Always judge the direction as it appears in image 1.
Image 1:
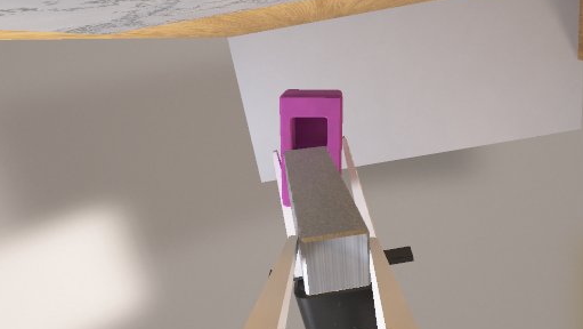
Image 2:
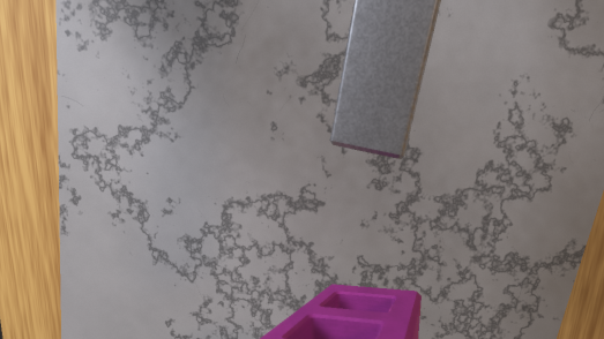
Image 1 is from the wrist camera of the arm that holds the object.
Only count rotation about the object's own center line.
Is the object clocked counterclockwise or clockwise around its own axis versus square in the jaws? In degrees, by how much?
counterclockwise, 4°
